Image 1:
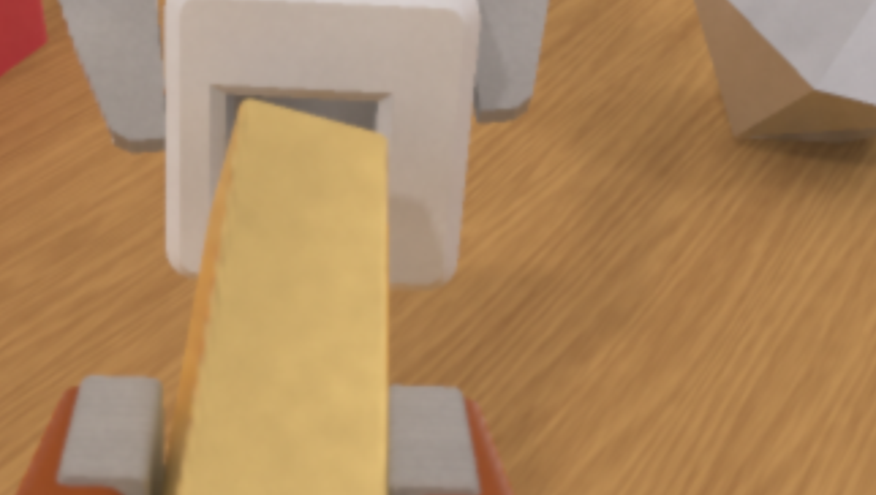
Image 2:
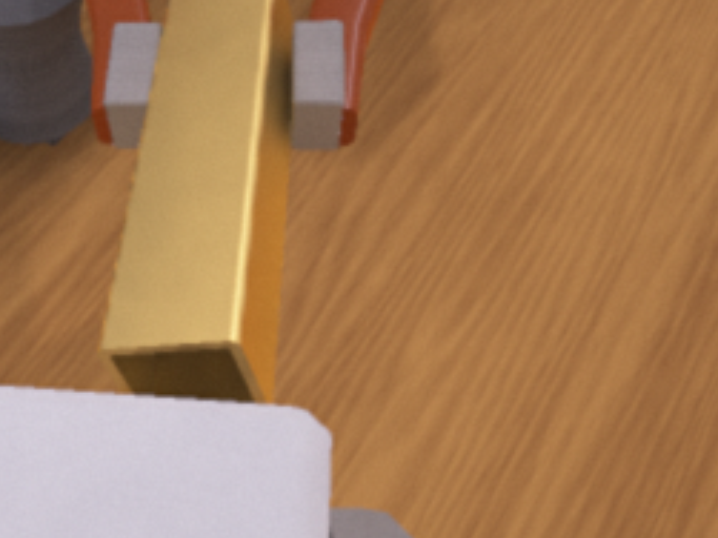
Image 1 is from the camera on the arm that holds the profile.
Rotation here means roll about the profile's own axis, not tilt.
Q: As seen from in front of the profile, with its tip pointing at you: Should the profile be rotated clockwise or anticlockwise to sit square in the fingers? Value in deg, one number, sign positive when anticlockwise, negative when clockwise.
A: -13
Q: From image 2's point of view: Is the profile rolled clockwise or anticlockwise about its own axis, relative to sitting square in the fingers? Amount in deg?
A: 13° anticlockwise
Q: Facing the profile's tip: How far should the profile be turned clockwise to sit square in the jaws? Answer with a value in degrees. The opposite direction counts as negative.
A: 13
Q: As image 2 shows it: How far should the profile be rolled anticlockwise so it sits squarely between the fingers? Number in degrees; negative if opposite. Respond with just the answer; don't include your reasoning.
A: -13
